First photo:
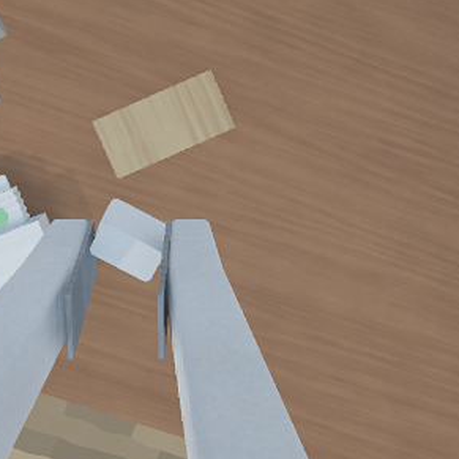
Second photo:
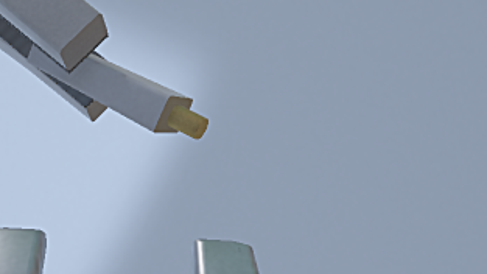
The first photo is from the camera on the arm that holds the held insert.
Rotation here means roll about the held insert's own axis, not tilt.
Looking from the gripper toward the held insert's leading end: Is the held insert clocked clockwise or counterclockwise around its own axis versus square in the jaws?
Clockwise
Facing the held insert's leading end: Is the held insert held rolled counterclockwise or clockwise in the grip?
Counterclockwise
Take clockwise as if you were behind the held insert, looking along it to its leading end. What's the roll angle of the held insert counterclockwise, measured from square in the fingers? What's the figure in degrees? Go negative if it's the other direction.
-28
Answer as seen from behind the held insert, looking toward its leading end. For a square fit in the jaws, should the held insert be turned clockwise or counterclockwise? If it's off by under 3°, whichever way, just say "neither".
Counterclockwise
